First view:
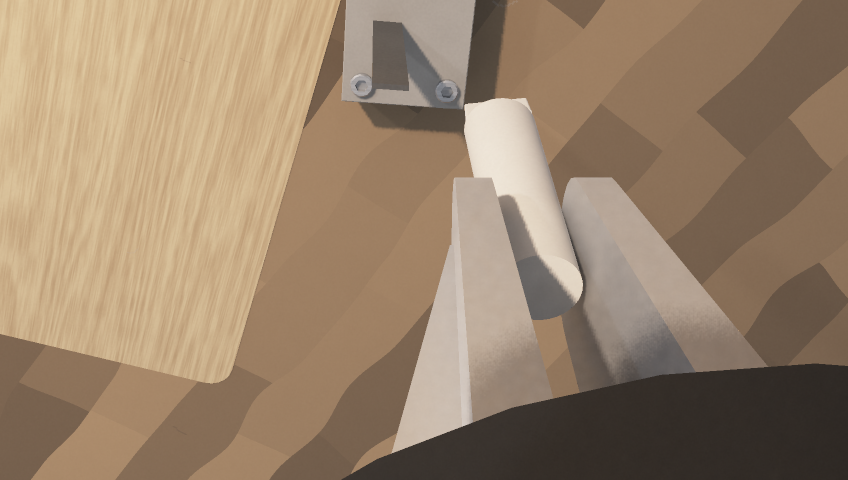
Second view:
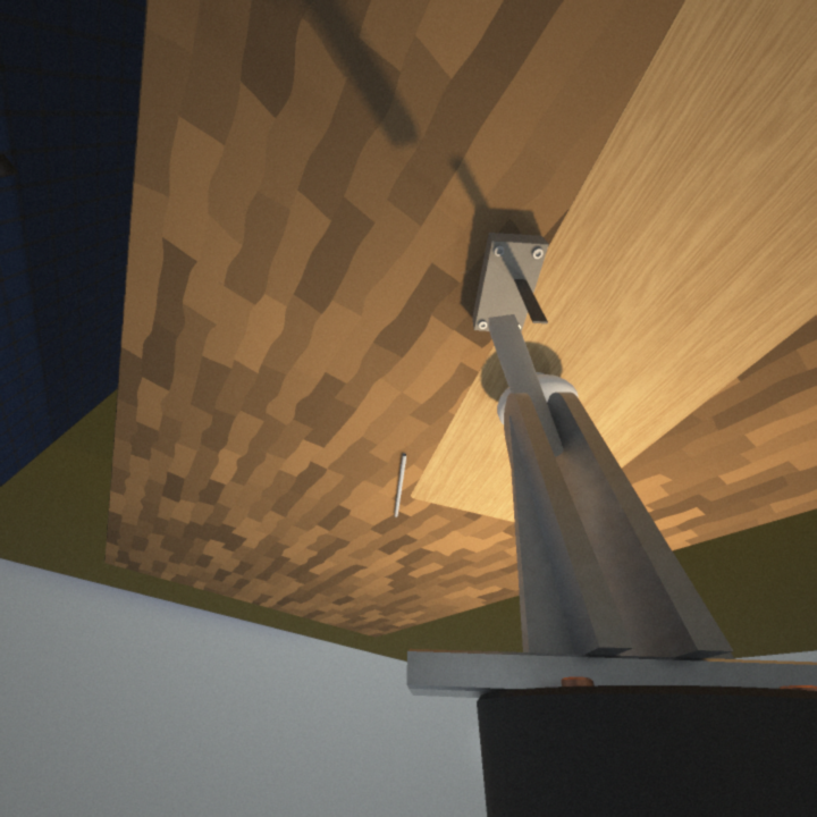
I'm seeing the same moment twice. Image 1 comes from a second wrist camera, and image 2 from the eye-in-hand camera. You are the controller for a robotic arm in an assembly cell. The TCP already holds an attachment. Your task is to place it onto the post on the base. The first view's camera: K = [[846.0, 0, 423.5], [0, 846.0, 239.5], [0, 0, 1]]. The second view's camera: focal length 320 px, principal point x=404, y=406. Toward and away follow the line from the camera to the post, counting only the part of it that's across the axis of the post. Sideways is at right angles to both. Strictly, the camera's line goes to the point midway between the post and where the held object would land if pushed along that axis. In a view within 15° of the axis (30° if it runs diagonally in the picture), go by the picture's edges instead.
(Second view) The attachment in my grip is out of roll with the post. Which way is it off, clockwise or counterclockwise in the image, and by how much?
Counterclockwise, by 11°.

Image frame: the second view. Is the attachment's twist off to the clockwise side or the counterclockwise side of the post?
counterclockwise

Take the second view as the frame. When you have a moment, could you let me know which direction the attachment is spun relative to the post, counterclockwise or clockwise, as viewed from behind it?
Counterclockwise

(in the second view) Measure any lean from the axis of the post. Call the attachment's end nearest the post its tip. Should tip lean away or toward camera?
away

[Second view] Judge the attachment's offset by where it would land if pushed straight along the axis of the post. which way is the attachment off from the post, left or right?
left

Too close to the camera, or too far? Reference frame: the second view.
Too close.

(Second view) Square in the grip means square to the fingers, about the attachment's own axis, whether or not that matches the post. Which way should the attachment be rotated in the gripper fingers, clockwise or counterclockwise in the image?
Clockwise
